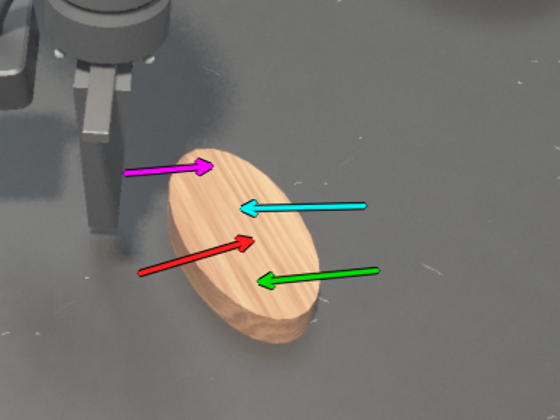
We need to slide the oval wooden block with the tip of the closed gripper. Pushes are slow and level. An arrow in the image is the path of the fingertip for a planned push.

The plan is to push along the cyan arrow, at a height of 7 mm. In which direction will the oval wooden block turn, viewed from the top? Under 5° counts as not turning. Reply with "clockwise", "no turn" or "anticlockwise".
anticlockwise
